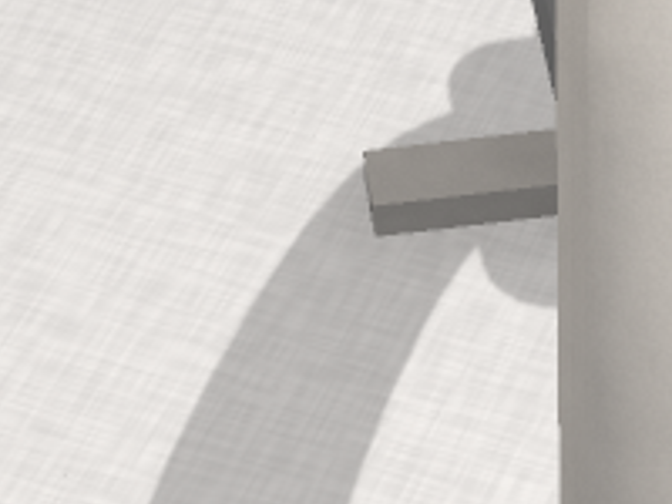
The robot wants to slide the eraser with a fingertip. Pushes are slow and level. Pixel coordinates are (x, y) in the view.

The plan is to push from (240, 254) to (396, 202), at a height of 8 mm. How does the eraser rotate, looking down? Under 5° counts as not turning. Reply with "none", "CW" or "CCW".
none
